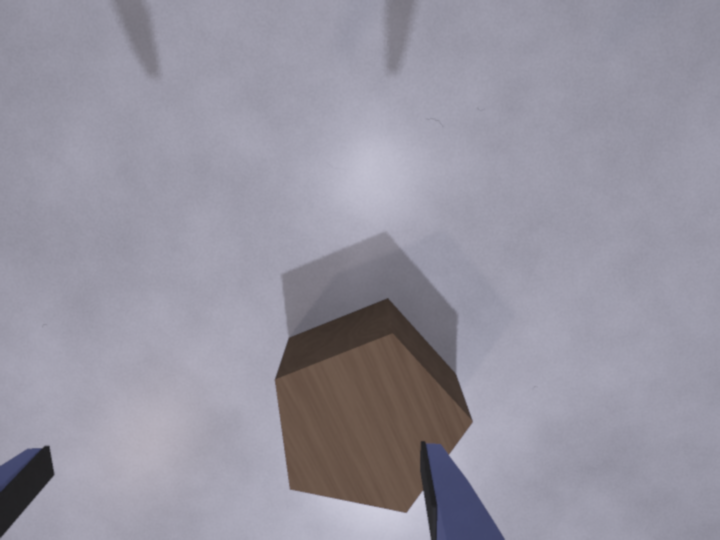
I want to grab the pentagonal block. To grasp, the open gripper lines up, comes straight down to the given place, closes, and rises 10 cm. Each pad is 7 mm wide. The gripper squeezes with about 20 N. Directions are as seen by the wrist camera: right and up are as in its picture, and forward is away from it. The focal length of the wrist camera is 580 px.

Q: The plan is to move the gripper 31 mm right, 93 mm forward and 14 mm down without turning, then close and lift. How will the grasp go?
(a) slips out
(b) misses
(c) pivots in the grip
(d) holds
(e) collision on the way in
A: d

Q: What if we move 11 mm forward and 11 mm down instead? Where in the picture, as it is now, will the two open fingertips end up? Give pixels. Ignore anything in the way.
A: [77, 495] and [415, 491]

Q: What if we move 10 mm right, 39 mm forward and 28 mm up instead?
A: [165, 311] and [442, 307]
